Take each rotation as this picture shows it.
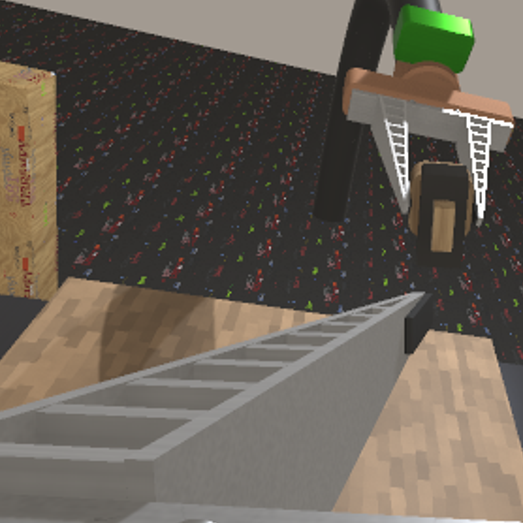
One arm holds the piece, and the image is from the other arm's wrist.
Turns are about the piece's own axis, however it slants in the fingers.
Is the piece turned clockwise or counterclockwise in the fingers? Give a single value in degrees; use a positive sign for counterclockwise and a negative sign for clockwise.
9
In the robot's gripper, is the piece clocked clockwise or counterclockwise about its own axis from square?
counterclockwise
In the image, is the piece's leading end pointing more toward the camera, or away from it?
toward
